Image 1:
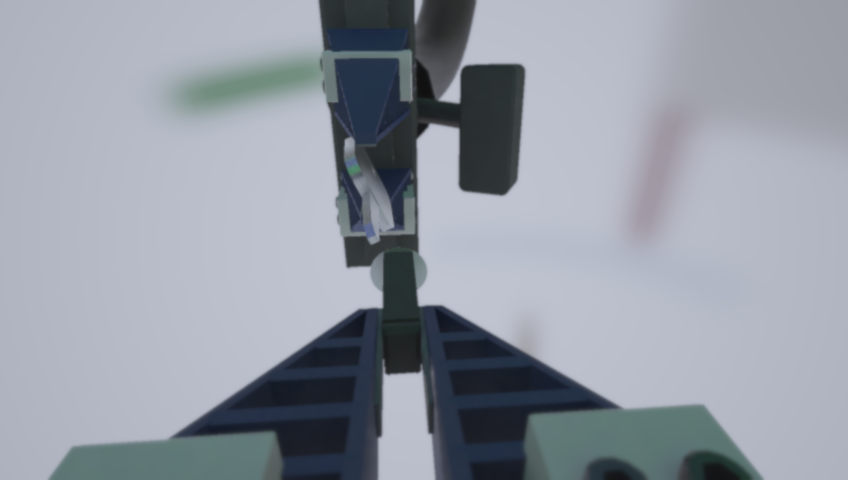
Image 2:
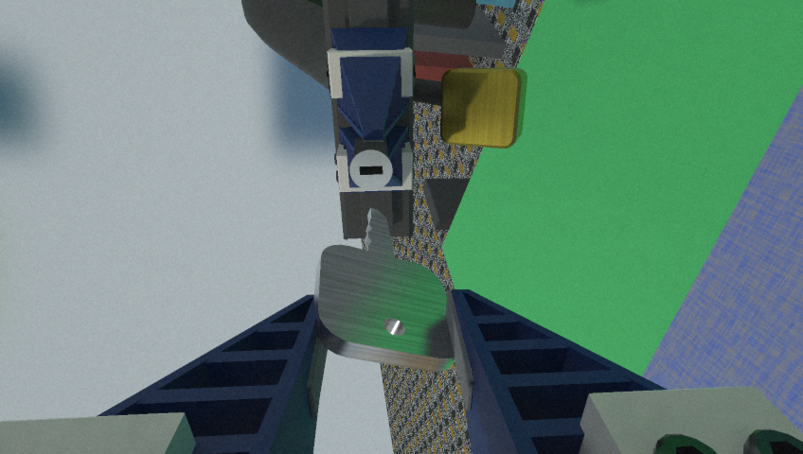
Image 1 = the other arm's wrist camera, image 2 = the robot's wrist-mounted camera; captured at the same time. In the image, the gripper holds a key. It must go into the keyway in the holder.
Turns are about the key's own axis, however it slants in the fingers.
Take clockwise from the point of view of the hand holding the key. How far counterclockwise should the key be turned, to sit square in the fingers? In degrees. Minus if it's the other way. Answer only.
+23
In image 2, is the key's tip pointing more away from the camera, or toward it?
Away
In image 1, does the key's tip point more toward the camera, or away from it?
Toward
